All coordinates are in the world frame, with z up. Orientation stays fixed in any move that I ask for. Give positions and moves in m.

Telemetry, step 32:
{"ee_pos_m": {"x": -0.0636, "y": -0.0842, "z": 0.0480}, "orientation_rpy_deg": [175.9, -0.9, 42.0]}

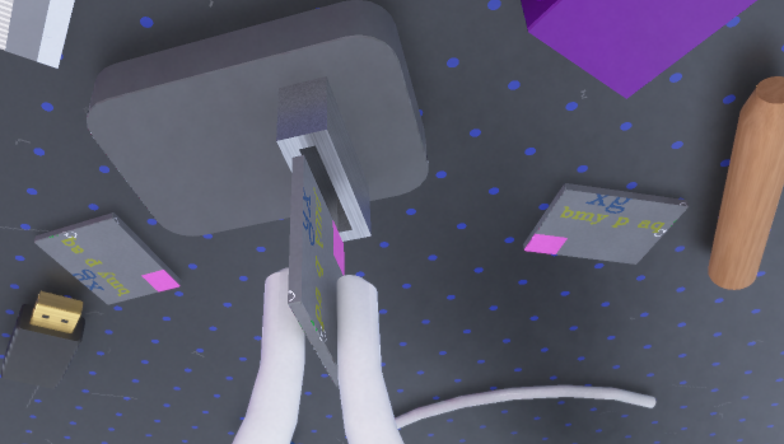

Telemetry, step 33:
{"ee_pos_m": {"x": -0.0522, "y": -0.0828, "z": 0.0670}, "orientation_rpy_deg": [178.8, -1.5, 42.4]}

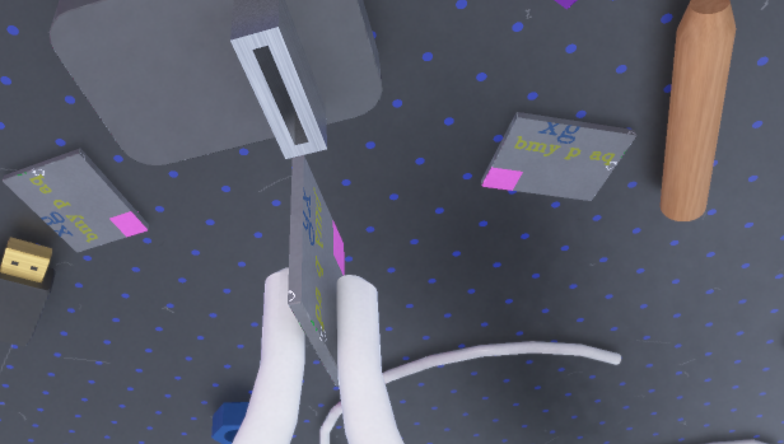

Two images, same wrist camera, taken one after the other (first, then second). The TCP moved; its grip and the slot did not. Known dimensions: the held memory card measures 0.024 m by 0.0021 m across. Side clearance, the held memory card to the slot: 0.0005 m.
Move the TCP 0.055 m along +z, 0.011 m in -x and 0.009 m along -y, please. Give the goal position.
{"x": -0.0632, "y": -0.0918, "z": 0.1220}

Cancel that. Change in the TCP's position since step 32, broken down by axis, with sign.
{"x": 0.0114, "y": 0.0014, "z": 0.0190}

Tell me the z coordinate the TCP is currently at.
0.0670
